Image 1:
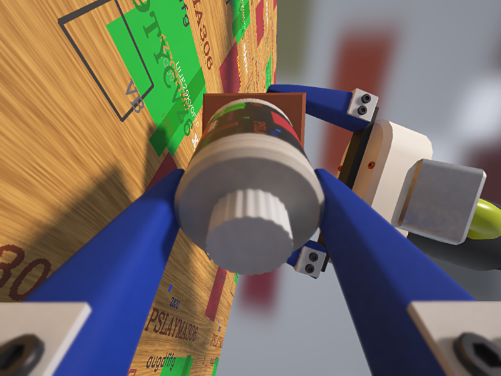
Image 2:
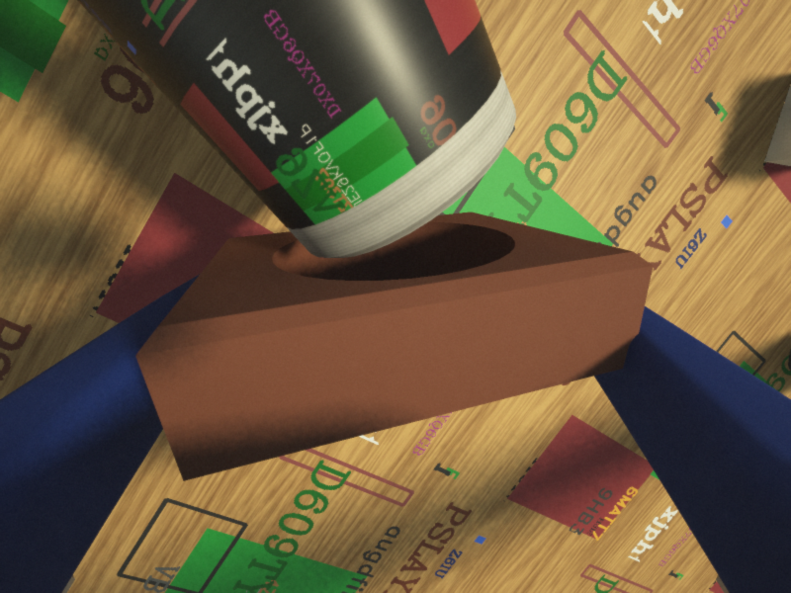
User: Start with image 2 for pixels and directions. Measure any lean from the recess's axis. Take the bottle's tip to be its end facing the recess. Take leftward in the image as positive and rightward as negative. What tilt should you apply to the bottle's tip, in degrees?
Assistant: 29.0°
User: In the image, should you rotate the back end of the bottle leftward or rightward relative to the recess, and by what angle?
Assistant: Rightward, 29.0°
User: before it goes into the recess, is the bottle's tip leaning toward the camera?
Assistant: no
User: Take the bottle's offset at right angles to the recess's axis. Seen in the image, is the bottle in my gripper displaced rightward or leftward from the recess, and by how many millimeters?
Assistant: Rightward, 3.1 mm
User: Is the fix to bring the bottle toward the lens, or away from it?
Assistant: Toward the lens, 1.0 mm.
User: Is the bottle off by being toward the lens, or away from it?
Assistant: Away from the lens, 1.0 mm.
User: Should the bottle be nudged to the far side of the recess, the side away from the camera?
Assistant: No
